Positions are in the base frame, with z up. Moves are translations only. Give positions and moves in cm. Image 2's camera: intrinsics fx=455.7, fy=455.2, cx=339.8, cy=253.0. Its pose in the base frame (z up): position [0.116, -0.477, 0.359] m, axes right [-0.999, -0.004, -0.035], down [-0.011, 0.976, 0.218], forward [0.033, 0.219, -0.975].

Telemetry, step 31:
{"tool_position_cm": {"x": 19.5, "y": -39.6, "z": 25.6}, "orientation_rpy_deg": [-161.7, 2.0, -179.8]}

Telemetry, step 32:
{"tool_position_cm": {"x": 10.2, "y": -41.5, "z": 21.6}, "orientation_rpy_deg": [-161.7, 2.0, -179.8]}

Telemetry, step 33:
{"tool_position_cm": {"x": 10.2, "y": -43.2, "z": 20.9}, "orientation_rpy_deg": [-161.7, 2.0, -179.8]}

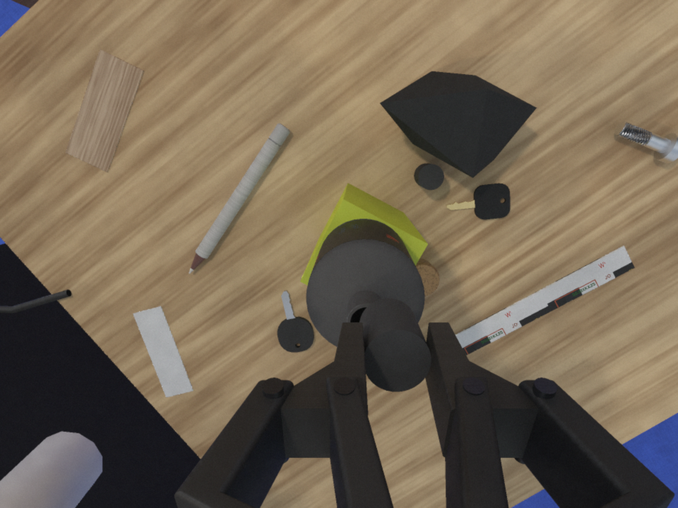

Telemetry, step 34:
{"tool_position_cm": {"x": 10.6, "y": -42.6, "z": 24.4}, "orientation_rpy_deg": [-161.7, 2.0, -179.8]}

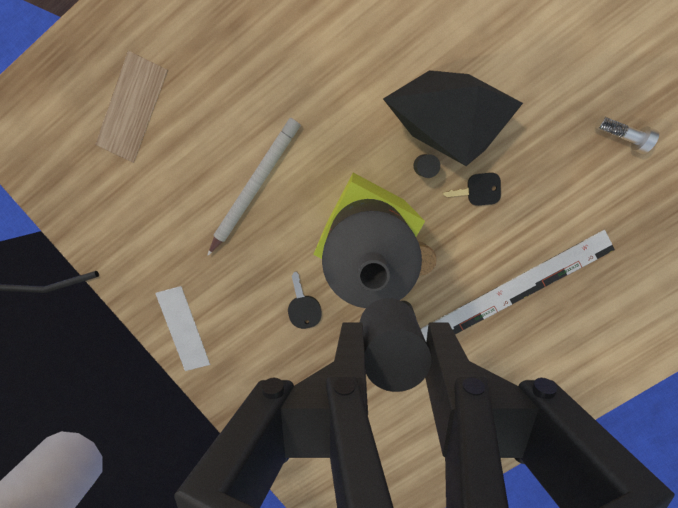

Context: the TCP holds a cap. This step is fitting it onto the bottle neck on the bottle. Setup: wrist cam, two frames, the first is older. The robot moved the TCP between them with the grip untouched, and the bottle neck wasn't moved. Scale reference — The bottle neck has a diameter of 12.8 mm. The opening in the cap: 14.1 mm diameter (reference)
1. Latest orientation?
[-161.7, 2.0, -179.8]
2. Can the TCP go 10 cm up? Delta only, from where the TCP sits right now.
{"x": 0.0, "y": 0.0, "z": 10.0}
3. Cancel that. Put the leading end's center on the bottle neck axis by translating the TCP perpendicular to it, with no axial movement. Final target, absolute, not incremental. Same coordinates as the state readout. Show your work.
Now at {"x": 10.6, "y": -42.6, "z": 24.4}
Move by {"x": 0.3, "y": -0.4, "z": 0.0}
x: 10.6 + 0.3 = 10.9
y: -42.6 - 0.4 = -43.0
z: 24.4 + 0.0 = 24.4
Answer: {"x": 10.9, "y": -43.0, "z": 24.4}
